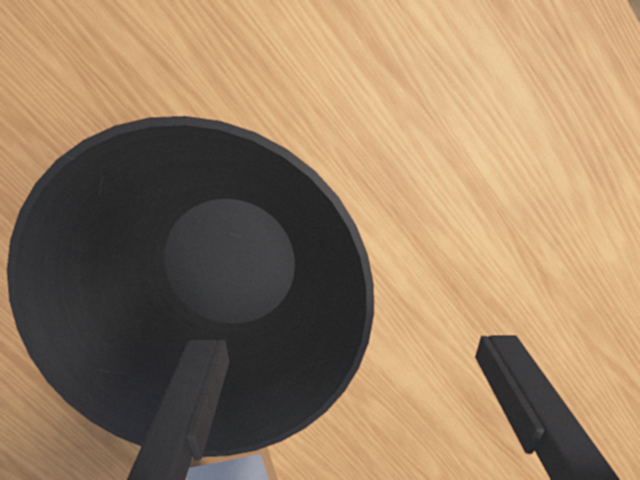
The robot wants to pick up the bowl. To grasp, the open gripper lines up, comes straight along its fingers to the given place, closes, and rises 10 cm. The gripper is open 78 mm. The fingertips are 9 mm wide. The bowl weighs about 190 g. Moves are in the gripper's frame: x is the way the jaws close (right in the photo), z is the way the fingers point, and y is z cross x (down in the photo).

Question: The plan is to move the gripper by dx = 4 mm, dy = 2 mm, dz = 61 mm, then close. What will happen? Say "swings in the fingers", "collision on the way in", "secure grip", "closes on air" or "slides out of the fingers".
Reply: swings in the fingers
